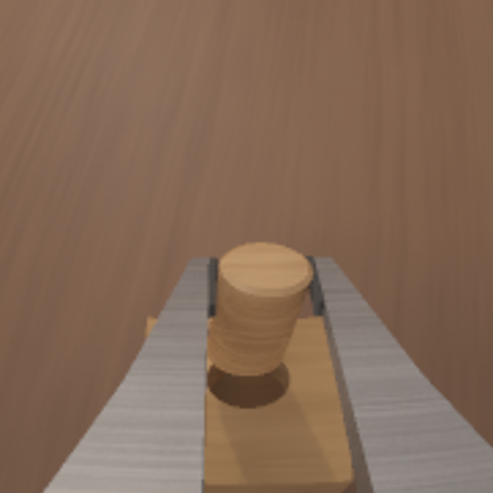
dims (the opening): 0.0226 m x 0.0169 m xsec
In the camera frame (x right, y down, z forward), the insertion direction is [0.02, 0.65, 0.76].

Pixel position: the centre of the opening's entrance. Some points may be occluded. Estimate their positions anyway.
[248, 378]
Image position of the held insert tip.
[244, 353]
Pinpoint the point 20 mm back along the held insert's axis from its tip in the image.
[255, 311]
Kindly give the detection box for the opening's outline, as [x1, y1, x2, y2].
[206, 350, 290, 408]
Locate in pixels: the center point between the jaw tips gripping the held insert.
[261, 263]
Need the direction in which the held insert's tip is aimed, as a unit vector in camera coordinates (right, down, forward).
[-0.10, 0.76, 0.64]
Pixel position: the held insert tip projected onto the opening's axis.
[249, 368]
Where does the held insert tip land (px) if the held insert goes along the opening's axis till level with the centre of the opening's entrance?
[244, 363]
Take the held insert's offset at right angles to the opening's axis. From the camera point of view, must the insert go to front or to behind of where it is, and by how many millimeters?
To front, 4 mm
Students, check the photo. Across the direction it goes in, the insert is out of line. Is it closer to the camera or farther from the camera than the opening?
Farther
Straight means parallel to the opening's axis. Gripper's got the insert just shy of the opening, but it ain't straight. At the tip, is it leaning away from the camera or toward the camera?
Toward
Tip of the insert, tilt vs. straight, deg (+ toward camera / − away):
9.7°
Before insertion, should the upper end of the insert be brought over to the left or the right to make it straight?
left
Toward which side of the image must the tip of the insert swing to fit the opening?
Right
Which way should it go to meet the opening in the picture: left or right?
Right
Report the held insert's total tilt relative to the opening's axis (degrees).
11.6
